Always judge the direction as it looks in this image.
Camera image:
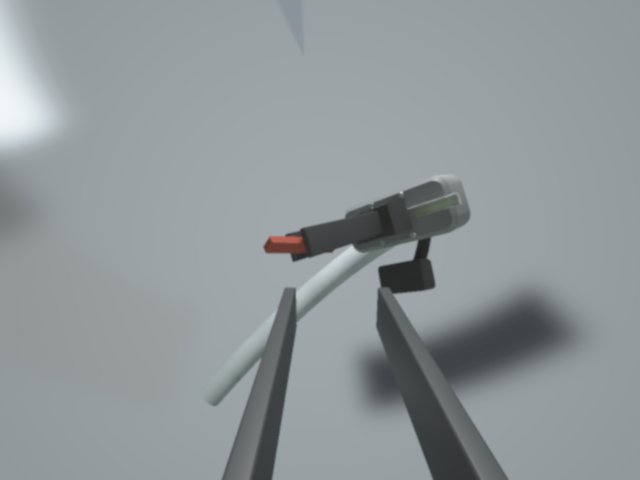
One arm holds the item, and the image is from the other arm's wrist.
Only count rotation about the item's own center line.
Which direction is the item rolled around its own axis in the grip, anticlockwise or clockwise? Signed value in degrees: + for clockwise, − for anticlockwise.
-29.6
